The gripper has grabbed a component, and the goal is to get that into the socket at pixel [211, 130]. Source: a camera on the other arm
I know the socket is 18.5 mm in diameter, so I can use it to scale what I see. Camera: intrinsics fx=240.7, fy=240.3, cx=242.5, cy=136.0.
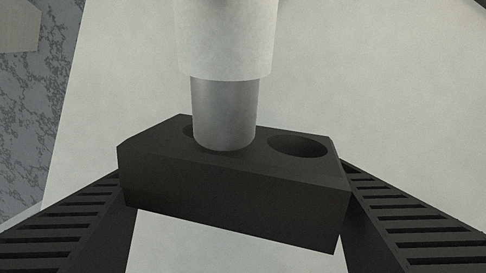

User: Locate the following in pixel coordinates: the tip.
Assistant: [224, 135]
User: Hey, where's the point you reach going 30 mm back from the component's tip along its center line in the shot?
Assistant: [226, 20]
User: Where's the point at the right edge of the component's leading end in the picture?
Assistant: [253, 135]
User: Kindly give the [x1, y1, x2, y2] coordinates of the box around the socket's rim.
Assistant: [182, 122, 239, 141]
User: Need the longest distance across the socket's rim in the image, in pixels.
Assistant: 57 px
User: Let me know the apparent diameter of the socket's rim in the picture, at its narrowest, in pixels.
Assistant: 19 px
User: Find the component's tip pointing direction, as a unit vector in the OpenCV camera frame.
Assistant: [-0.05, 0.87, 0.50]
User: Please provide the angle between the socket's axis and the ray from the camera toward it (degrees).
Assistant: 71°
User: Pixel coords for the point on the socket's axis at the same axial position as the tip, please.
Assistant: [211, 124]
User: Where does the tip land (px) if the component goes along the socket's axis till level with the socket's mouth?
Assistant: [223, 142]
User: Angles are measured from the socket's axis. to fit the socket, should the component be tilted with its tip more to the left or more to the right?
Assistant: left
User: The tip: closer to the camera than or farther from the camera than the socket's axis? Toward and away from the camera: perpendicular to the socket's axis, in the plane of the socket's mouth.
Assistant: Closer
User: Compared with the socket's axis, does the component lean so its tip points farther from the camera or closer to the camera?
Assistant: Farther
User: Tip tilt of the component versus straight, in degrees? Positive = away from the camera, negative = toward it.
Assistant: +10°
